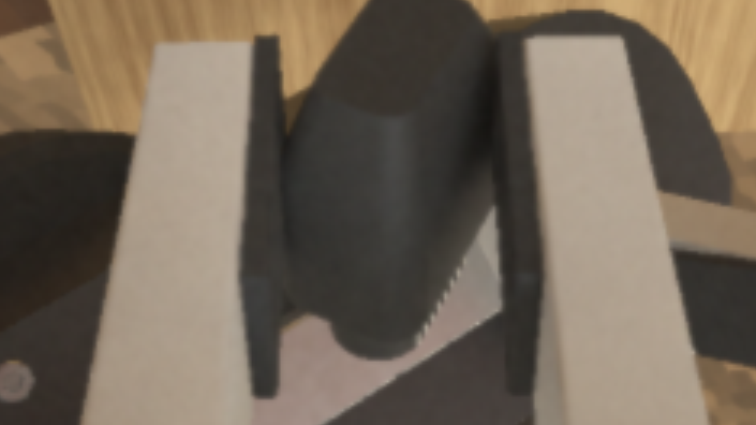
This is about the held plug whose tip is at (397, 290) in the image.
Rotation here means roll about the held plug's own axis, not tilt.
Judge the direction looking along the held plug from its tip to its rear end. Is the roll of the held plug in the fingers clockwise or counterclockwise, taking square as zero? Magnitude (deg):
26 degrees counterclockwise

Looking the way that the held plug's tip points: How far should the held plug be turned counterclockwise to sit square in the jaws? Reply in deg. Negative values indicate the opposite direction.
+26

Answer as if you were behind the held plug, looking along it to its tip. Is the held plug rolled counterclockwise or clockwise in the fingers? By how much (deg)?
26 degrees clockwise
